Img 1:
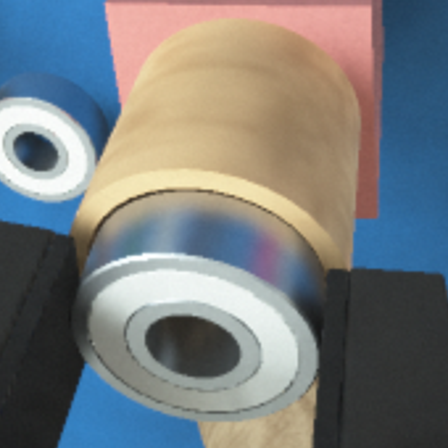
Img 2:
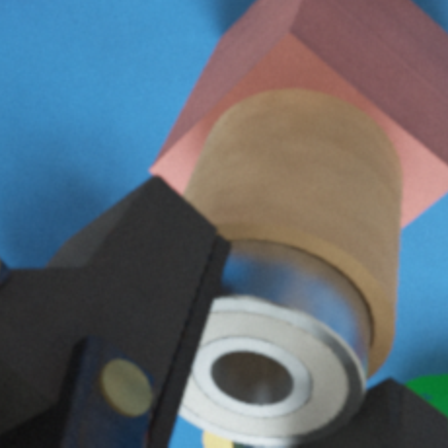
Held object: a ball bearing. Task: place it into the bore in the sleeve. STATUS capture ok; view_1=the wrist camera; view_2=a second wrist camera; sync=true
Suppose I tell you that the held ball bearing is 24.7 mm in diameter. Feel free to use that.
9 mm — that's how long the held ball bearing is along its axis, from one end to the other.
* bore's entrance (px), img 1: (205, 281)
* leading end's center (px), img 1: (207, 282)
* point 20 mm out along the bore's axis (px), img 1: (171, 429)
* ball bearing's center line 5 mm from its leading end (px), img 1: (199, 315)
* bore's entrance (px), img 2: (267, 321)
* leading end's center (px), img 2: (264, 322)
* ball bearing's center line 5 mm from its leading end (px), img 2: (257, 351)
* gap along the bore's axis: 0.2 mm
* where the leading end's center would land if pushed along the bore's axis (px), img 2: (264, 320)
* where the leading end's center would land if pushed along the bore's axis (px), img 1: (208, 280)

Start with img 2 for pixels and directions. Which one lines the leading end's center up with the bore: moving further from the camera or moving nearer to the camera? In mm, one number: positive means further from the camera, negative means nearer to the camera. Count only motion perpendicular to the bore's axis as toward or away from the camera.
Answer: 0.0
